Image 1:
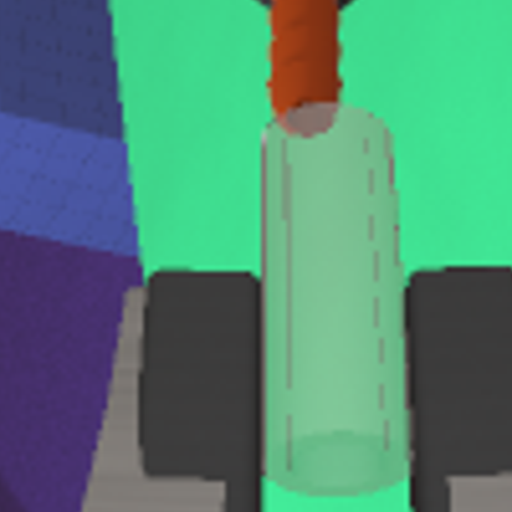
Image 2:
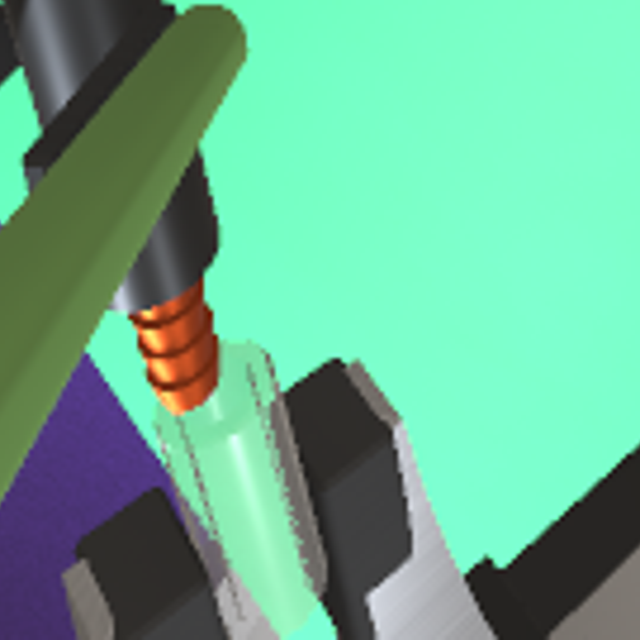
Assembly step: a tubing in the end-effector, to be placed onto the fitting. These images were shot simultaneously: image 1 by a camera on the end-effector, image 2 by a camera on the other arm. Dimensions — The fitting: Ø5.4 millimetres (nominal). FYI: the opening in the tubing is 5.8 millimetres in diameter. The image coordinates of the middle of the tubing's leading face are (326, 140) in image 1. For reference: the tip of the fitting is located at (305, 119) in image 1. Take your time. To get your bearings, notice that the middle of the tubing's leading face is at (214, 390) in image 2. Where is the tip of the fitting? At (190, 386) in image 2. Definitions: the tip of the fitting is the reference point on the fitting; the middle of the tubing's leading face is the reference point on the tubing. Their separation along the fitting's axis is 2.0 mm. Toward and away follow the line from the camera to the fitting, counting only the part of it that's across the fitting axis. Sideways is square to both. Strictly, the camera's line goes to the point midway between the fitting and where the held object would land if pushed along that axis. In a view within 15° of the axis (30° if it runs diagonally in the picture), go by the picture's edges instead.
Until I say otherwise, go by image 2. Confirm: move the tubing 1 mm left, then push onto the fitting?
Yes. It's already straight, so go ahead.
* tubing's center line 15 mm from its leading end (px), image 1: (332, 317)
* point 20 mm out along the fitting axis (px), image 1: (305, 356)
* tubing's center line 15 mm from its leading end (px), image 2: (249, 510)
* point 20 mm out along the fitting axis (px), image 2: (234, 548)
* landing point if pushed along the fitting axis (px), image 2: (209, 373)
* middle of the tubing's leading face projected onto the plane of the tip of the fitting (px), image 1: (326, 118)
